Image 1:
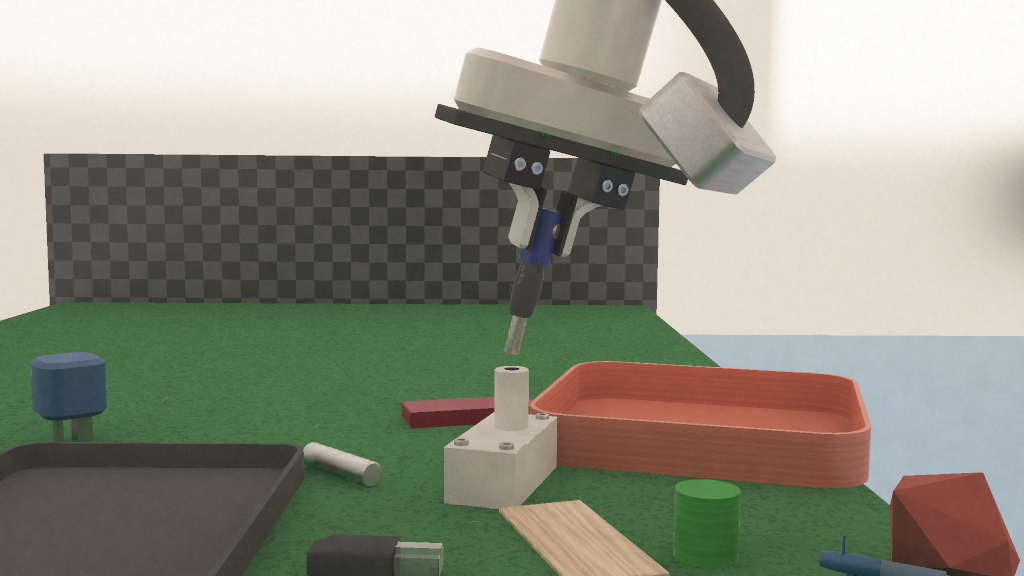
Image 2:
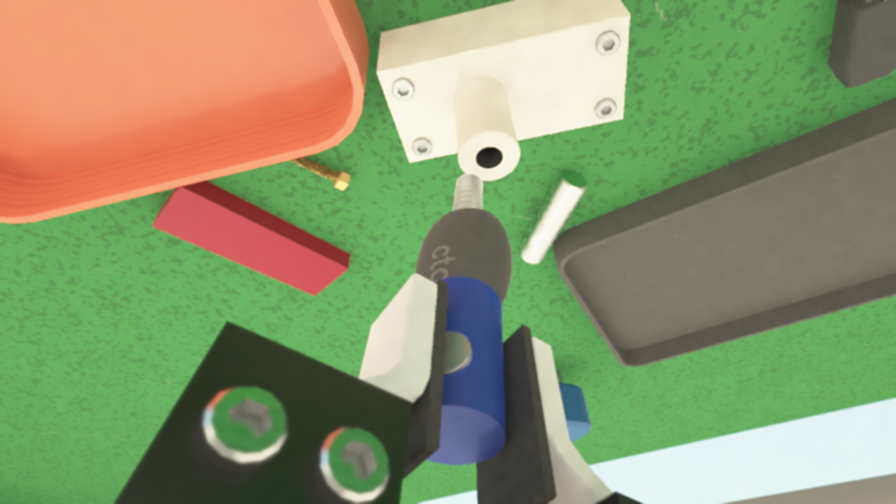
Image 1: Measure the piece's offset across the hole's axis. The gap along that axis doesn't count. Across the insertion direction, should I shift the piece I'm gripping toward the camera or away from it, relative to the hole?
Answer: I should shift it toward the camera.
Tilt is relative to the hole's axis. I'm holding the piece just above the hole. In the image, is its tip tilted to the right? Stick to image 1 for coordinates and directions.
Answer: No
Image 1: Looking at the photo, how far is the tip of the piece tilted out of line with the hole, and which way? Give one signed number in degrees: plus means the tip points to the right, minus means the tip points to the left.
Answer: -13°
